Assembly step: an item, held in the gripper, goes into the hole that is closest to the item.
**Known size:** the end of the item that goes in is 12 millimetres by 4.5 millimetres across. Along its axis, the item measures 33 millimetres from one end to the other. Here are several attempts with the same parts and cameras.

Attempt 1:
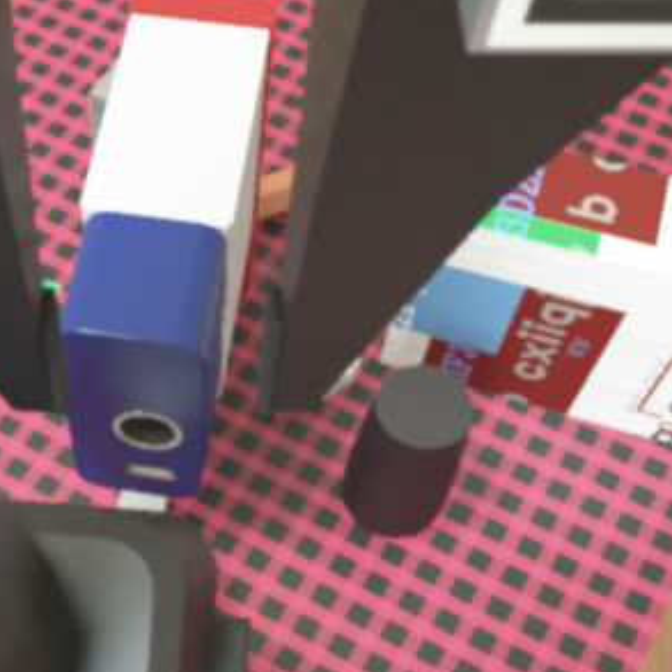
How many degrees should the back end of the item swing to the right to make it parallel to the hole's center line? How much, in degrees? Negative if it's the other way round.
0
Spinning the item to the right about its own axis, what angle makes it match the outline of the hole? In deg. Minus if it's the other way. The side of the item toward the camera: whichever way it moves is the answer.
0
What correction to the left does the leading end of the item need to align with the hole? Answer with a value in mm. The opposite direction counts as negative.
0.0
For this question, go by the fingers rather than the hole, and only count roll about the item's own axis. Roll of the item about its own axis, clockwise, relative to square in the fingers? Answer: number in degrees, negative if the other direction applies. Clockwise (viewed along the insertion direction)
9
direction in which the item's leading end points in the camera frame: [0.17, -0.88, 0.45]
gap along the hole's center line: 7.6 mm

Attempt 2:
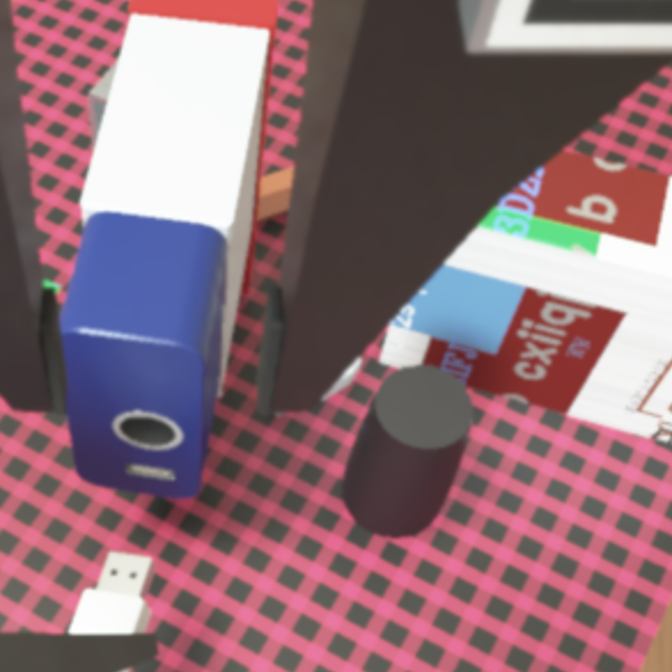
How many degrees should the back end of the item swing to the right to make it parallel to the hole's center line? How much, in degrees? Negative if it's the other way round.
7
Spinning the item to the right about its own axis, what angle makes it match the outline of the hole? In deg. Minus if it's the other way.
17
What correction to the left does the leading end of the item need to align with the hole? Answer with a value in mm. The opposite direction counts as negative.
0.5
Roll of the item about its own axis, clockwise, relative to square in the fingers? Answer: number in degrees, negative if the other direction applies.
24
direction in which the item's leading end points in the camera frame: [0.30, -0.85, 0.43]
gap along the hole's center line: 23.7 mm

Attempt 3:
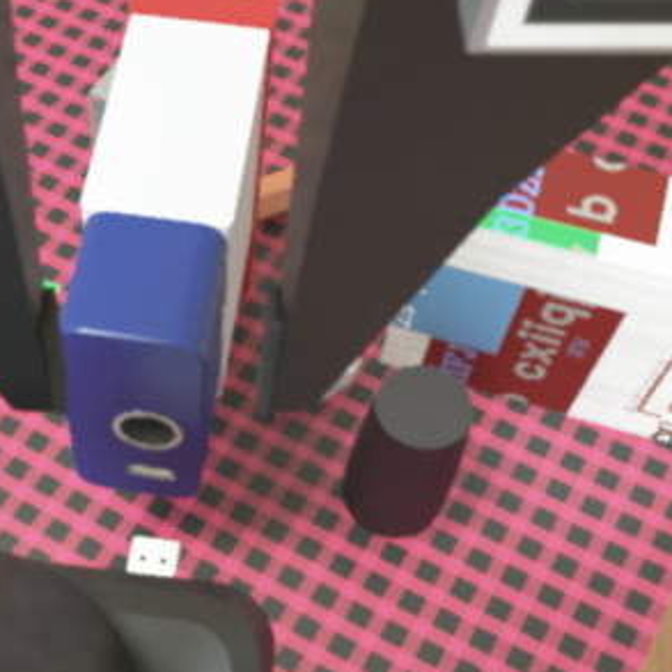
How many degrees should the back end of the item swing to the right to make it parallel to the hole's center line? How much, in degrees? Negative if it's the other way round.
0
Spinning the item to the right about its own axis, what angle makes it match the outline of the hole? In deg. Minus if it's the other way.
6
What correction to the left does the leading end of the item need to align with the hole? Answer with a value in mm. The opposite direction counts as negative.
5.8
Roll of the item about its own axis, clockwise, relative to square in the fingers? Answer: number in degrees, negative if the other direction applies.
0
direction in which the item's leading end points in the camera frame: [0.17, -0.91, 0.37]
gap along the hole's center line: 19.6 mm

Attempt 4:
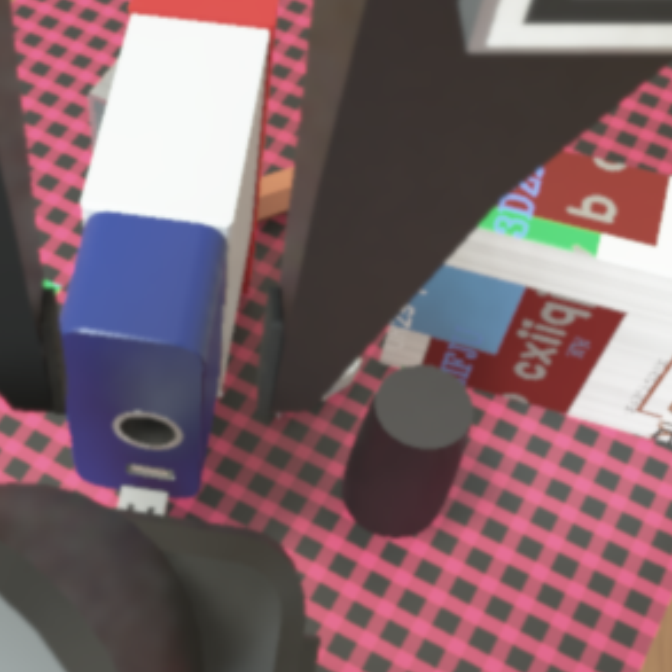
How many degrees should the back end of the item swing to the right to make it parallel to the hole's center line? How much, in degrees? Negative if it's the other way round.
0
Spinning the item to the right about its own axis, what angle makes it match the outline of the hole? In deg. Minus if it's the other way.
0
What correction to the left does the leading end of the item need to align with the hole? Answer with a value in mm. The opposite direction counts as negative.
0.0
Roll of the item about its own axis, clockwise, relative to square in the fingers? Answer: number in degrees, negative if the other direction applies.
0
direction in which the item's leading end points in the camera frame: [0.18, -0.88, 0.44]
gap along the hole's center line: 6.3 mm

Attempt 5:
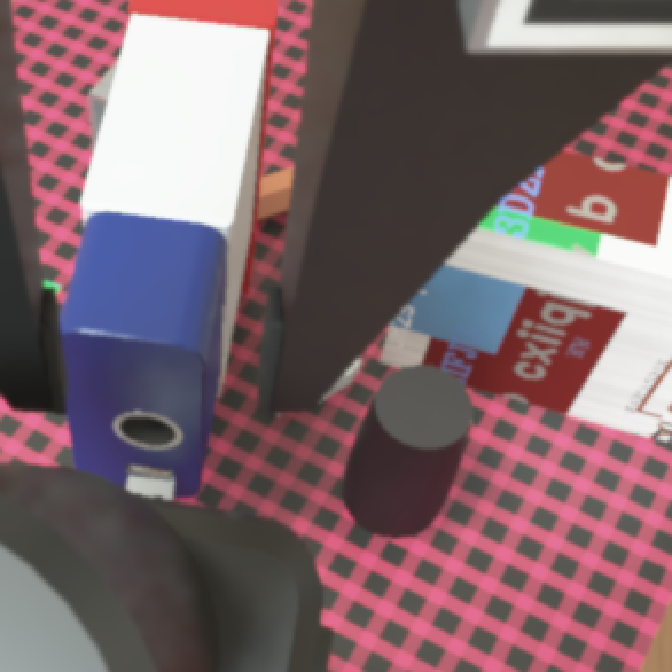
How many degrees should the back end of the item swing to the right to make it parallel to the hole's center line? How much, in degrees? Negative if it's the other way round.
-2
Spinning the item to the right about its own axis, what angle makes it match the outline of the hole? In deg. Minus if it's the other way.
-1
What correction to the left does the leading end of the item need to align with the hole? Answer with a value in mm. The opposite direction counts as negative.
1.0
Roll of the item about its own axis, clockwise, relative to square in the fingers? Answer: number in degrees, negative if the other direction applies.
0
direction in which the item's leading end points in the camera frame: [0.13, -0.88, 0.45]
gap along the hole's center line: 3.4 mm

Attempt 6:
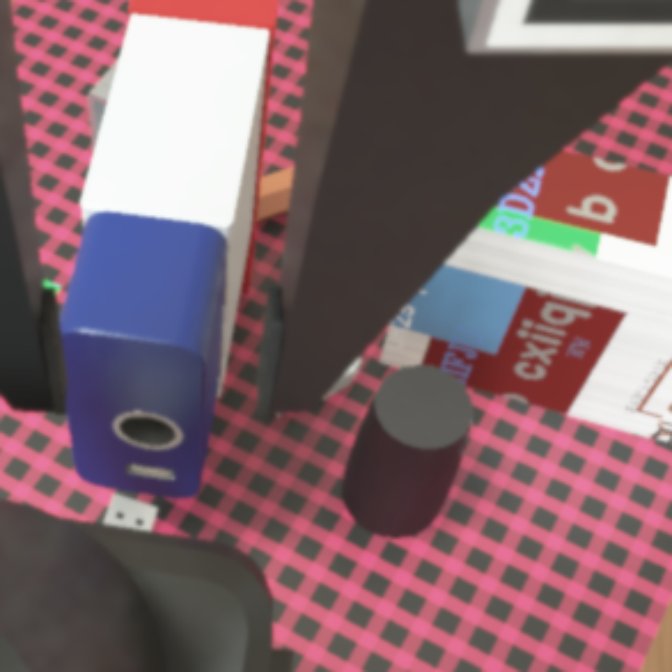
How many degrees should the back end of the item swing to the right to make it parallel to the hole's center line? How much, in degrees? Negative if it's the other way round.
6
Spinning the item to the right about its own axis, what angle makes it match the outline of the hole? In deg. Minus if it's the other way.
-10
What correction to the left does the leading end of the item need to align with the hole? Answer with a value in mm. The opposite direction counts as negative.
-2.0
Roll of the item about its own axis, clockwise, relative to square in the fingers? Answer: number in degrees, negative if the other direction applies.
10
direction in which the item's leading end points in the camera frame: [0.27, -0.86, 0.44]
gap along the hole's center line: 10.6 mm

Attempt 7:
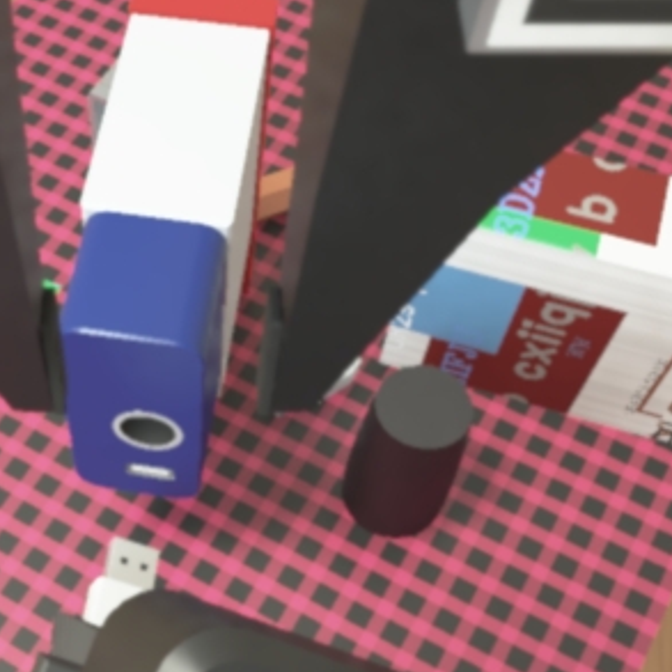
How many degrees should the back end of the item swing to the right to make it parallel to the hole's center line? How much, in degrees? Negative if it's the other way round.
-1
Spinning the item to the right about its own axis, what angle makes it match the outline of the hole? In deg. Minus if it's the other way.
-23
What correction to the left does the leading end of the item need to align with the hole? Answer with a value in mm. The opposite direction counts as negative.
0.2
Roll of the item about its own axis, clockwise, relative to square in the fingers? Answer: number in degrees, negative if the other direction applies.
-6
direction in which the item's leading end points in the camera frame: [0.16, -0.88, 0.45]
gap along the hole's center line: 24.0 mm

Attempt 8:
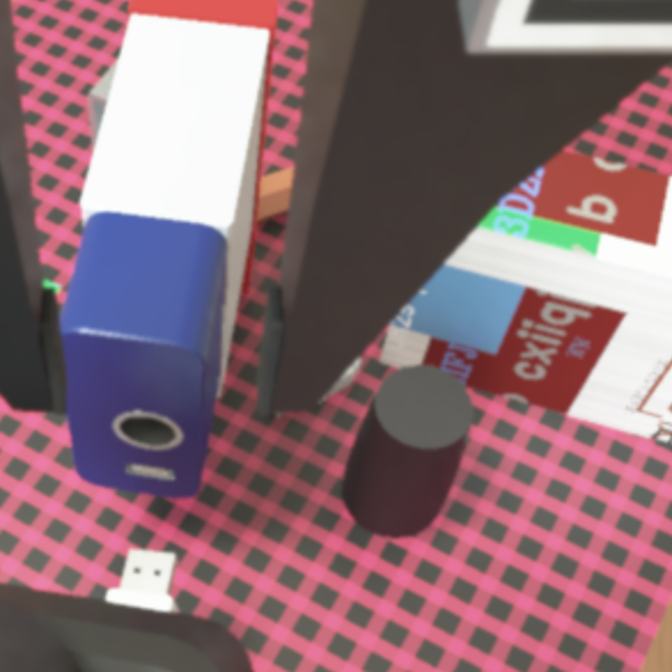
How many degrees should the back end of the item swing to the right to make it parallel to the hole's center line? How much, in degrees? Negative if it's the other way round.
3
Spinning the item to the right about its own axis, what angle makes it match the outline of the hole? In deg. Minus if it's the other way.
12
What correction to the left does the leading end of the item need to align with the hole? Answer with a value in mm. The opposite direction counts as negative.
5.5
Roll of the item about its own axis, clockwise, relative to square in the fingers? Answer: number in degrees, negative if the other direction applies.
-7
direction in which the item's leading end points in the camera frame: [0.22, -0.87, 0.44]
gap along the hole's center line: 24.3 mm
